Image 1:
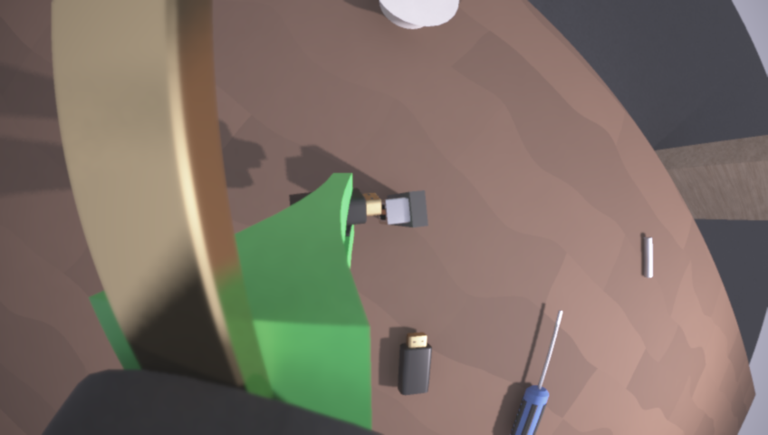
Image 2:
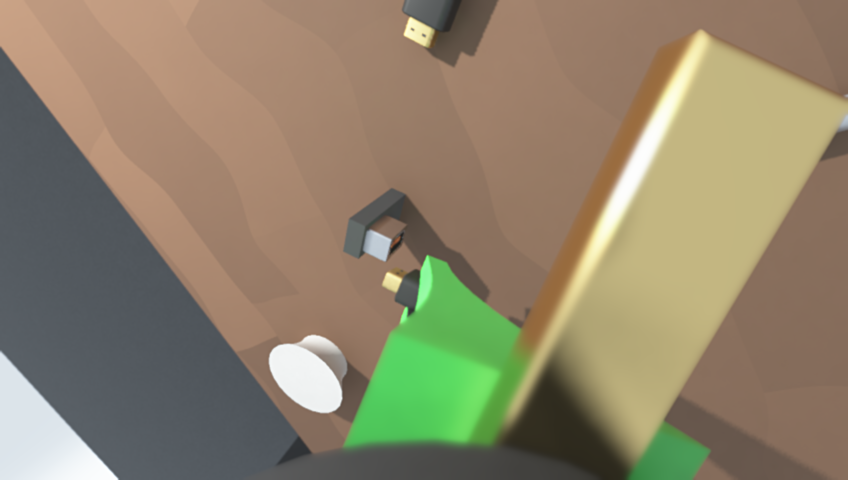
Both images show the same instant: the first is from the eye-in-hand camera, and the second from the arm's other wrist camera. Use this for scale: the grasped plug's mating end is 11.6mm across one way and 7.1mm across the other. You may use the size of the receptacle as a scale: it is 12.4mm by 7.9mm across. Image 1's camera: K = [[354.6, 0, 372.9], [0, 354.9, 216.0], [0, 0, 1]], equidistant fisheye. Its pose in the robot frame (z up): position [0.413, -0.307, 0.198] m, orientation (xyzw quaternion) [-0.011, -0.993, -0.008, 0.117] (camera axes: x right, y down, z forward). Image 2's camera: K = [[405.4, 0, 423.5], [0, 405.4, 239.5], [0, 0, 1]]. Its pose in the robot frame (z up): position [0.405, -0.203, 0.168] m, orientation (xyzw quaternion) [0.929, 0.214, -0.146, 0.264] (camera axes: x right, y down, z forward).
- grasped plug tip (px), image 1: (377, 203)
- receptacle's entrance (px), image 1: (382, 212)
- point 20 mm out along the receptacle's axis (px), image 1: (342, 216)
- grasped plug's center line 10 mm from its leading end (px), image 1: (355, 205)
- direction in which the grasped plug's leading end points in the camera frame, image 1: [0.97, -0.11, 0.23]
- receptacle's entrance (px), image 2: (396, 243)
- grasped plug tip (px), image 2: (389, 276)
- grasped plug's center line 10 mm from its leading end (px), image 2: (410, 287)
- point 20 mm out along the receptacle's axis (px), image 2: (437, 262)
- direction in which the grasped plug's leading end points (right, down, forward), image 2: [-0.89, -0.41, 0.20]
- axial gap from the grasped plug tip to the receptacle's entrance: 6.1 mm
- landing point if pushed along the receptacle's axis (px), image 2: (376, 269)
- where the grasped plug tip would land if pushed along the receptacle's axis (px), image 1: (391, 202)

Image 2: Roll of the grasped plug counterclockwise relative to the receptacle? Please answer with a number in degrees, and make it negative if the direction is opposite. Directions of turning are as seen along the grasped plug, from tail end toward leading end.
-22

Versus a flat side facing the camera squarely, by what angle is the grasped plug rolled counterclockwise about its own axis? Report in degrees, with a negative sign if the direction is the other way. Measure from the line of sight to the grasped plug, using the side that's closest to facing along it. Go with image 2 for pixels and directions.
19

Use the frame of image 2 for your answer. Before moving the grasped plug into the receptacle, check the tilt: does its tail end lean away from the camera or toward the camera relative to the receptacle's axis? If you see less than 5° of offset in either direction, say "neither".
neither

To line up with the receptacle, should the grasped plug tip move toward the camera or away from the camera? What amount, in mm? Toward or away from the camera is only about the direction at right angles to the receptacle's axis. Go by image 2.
10.6 mm away

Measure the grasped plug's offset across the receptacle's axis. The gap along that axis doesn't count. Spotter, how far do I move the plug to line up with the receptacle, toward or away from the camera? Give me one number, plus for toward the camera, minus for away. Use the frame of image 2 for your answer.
-10.6 mm

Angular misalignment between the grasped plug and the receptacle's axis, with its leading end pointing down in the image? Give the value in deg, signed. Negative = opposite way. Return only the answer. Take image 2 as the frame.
0
